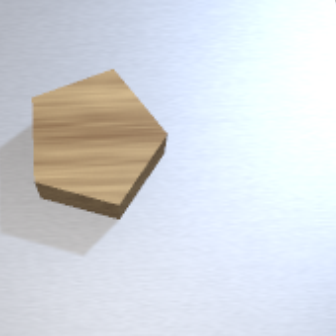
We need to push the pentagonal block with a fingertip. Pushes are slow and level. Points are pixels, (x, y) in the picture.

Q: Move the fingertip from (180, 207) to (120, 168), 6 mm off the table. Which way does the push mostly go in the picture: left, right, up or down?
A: left

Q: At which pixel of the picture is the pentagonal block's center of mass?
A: (94, 147)

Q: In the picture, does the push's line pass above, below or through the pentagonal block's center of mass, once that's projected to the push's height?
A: Through it

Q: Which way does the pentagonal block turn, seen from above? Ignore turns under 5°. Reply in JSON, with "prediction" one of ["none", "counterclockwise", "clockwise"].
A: {"prediction": "none"}
